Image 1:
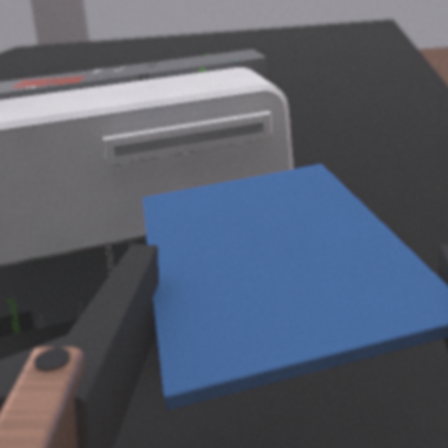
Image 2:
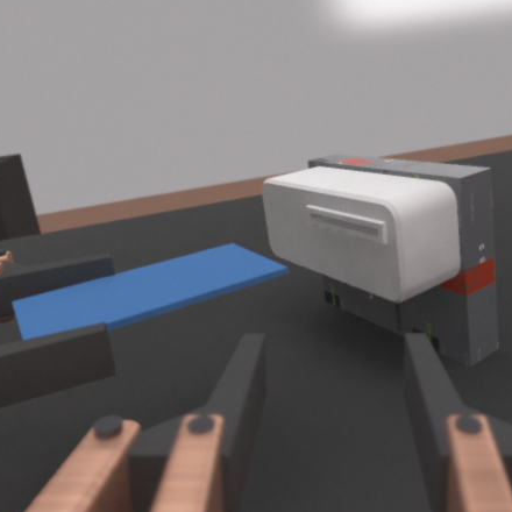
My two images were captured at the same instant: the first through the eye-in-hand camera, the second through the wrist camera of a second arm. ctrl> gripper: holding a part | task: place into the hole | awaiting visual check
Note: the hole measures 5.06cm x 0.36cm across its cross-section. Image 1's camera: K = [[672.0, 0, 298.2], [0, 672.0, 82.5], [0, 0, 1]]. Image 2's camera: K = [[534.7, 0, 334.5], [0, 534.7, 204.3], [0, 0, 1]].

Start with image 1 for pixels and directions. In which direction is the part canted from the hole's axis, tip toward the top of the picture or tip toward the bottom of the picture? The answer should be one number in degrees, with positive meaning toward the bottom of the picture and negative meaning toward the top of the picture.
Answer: 1.3
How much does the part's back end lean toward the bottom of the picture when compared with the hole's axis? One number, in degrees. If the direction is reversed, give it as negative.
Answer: -1.3
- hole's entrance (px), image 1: (191,139)
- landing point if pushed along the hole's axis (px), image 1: (204,138)
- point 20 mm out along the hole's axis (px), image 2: (306,235)
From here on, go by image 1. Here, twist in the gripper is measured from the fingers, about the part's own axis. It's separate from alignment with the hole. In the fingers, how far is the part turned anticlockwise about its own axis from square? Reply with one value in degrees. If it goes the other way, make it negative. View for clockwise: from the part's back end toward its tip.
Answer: 6.1
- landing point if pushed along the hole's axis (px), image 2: (347,226)
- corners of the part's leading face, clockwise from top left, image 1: (142,197), (321,163), (322,172), (143,205)
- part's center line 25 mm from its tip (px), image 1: (252,216)
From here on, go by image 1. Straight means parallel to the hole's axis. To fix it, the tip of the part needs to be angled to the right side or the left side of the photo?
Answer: It needs to be angled to the left side.
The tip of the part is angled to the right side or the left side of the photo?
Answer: It is angled to the right side.
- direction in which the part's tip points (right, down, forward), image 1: [-0.26, -0.17, 0.95]
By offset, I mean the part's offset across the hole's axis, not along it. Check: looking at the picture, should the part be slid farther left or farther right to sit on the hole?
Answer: Farther left
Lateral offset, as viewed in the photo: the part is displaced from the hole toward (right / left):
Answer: Right
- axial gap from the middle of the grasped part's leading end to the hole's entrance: 47.5 mm
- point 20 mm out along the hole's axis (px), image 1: (201,156)
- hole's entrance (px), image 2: (341,223)
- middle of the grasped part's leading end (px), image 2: (258,256)
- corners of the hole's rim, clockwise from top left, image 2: (310,212), (378,229), (378,237), (310,219)
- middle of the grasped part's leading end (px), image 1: (235,184)
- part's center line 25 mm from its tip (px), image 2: (200,273)
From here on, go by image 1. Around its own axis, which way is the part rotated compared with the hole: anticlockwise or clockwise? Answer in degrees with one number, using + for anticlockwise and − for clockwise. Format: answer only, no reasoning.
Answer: 1.1
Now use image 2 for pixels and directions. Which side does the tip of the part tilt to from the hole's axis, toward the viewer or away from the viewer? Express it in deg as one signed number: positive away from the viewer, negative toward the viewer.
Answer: -2.2
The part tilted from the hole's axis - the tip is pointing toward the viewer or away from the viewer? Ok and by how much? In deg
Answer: 2.2° toward
